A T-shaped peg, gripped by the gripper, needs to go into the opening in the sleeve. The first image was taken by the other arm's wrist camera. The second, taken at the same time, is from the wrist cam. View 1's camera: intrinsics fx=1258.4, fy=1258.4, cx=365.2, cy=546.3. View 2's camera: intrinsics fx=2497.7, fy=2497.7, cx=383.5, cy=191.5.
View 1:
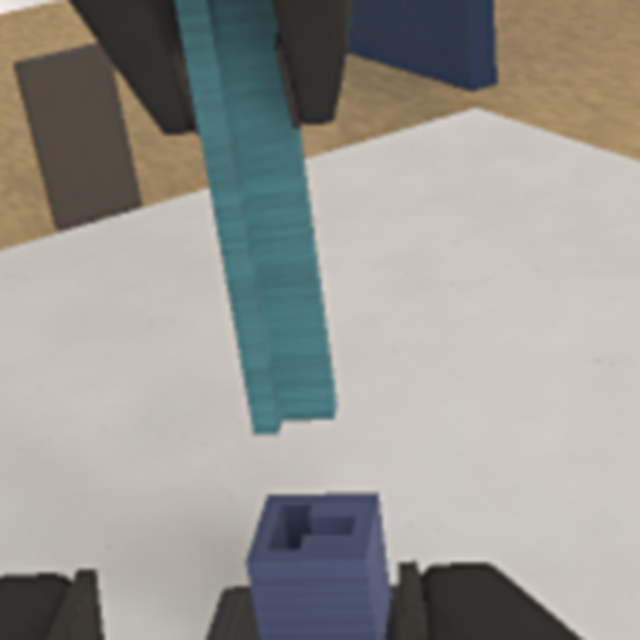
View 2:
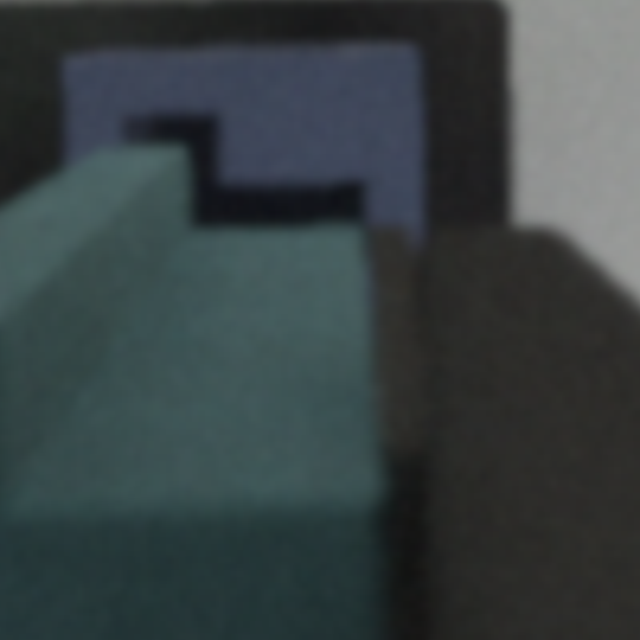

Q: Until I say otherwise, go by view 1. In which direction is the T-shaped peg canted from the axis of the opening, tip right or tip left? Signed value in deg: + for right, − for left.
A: 0.0
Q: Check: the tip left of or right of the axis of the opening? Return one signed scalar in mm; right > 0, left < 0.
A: 0
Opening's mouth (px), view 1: [314, 526]
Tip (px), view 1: [298, 415]
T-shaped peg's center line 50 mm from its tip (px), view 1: [265, 201]
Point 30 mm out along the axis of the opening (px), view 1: [297, 417]
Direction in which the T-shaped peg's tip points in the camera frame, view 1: [0.10, 0.81, 0.57]
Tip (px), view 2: [234, 273]
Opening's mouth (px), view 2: [247, 232]
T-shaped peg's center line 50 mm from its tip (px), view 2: [189, 384]
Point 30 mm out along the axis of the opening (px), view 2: [230, 272]
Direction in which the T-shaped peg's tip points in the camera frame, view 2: [-0.02, -0.08, 1.00]
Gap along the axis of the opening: 30 mm
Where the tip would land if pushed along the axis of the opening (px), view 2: [250, 232]
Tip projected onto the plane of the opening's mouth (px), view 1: [315, 526]
